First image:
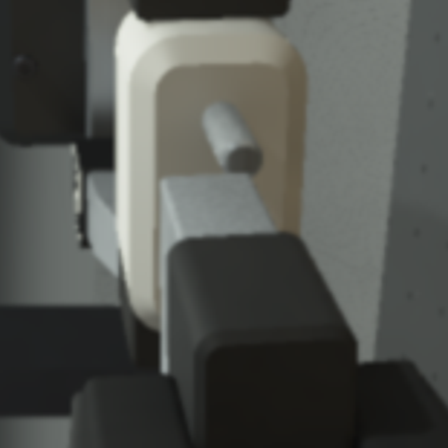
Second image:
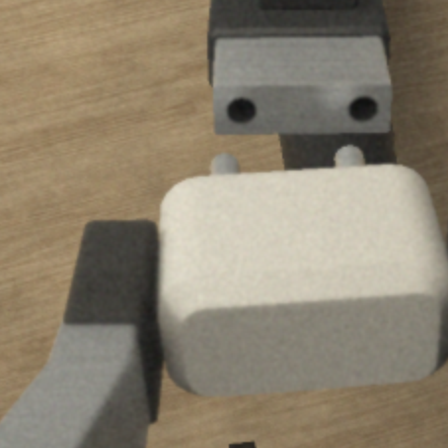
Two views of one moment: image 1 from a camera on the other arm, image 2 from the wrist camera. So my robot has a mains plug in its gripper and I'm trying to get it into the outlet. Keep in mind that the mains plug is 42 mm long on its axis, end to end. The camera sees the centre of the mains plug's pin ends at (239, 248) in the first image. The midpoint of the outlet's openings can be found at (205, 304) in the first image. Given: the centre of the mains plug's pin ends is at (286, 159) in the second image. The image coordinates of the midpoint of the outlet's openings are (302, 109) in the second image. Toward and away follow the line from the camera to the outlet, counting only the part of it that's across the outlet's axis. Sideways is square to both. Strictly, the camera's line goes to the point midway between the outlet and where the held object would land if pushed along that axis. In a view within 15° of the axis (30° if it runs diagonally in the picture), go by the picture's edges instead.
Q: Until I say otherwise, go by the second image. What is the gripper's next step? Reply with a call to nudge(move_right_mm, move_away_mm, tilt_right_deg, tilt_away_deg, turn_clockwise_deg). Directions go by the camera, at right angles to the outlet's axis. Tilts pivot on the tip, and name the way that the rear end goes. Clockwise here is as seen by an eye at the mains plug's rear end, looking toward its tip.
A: nudge(2.9, -4.5, -3, -1, 1)
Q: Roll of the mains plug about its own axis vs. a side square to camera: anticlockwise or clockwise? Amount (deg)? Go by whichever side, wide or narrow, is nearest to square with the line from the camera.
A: clockwise, 5°
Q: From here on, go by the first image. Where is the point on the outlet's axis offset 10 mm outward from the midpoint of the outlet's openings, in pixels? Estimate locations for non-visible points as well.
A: (191, 261)
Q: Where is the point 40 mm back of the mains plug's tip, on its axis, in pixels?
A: (192, 135)
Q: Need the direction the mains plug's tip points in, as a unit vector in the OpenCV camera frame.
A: [0.01, 0.35, -0.94]
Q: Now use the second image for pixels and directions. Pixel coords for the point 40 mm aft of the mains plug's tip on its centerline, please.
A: (311, 337)
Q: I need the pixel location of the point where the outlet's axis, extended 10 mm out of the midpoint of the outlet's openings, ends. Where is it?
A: (304, 143)
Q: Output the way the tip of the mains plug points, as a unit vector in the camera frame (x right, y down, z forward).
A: [-0.14, -0.56, 0.82]
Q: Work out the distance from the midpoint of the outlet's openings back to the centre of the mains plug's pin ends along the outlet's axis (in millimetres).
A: 7.0 mm
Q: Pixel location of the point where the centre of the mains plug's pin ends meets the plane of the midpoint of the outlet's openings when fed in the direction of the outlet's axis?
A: (285, 135)
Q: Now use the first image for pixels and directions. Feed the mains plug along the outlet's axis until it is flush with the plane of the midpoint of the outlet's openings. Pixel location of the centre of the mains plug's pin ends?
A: (252, 278)
